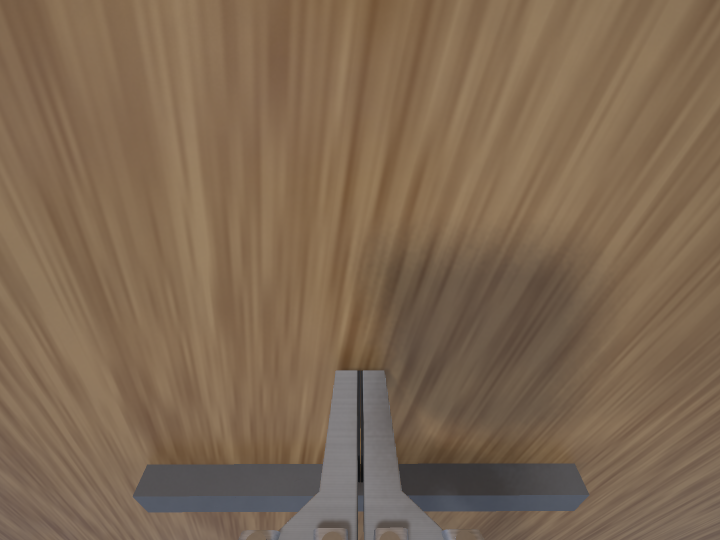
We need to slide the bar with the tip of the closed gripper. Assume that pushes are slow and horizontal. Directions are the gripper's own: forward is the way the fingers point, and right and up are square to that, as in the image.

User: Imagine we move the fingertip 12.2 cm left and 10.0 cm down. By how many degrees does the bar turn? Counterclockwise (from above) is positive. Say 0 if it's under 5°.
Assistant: 12

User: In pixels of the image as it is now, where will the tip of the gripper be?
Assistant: (110, 509)

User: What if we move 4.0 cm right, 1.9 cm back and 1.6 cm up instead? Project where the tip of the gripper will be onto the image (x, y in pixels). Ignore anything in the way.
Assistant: (523, 414)

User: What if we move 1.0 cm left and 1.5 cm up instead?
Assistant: (326, 354)

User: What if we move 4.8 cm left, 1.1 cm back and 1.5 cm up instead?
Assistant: (178, 388)
